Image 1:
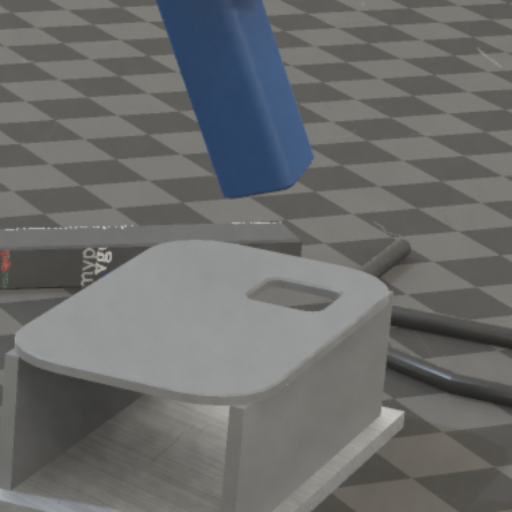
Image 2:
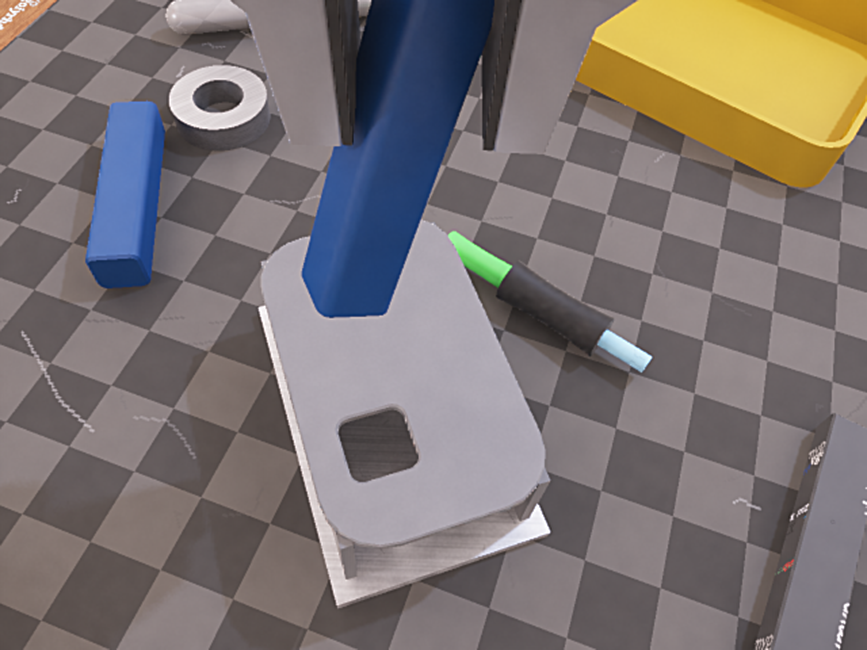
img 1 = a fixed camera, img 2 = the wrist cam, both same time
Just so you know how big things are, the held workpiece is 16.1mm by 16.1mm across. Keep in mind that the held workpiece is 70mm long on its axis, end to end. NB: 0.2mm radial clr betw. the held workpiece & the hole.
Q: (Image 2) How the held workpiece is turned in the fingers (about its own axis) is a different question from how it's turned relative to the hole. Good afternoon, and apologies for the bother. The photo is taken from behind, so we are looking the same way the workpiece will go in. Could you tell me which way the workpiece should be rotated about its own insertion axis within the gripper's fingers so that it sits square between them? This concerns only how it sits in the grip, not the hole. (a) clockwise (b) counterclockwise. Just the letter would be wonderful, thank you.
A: a

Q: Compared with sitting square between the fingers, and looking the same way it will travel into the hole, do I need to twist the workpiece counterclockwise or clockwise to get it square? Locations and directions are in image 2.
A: clockwise

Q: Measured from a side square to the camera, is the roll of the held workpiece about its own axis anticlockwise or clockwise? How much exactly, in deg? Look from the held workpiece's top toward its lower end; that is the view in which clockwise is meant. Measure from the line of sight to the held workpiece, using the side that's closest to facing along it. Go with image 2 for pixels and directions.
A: Anticlockwise, 29 degrees

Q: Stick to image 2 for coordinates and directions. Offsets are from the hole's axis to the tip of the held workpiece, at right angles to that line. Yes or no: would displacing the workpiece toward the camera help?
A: Yes

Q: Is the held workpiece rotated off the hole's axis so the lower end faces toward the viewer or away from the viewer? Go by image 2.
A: Toward

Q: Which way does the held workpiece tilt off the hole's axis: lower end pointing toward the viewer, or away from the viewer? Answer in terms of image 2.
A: Toward

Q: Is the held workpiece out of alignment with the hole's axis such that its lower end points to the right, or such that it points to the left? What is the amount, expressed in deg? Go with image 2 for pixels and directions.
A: Left, 16 degrees

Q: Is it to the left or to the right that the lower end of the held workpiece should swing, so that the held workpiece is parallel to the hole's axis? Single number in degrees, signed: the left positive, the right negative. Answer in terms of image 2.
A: -16

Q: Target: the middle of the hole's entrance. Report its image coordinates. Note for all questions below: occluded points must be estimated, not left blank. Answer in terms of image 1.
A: [294, 294]

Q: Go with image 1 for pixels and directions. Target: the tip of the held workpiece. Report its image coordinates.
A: [269, 179]

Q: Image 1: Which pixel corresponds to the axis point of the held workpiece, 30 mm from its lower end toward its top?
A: [223, 42]

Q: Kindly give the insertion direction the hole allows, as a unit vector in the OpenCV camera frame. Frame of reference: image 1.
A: [-0.06, 0.95, 0.32]

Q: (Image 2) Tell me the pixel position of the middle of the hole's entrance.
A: [377, 442]

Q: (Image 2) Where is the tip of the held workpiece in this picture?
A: [343, 294]

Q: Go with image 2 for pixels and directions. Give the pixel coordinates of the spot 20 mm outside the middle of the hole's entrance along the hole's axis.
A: [377, 404]

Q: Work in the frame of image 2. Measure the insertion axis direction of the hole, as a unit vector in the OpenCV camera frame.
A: [-0.06, 0.54, 0.84]

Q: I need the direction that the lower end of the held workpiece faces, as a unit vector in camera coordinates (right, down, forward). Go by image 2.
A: [-0.31, 0.73, 0.61]

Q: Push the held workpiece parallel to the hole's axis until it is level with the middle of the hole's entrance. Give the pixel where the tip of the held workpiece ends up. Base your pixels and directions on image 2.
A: [349, 364]

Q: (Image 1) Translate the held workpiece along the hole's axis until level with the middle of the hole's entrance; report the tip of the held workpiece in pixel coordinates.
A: [257, 324]
